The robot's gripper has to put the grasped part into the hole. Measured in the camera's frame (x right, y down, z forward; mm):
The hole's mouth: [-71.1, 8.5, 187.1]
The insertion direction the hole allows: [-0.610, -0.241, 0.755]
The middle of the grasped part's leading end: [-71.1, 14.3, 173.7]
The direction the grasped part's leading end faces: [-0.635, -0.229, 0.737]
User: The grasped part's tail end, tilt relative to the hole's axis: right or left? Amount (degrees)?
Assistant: Right, 2°
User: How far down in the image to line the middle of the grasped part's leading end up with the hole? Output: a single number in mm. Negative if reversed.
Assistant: -1.5
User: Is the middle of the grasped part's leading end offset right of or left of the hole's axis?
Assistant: Left
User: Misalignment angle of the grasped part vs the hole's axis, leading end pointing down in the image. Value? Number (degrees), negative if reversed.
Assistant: 0
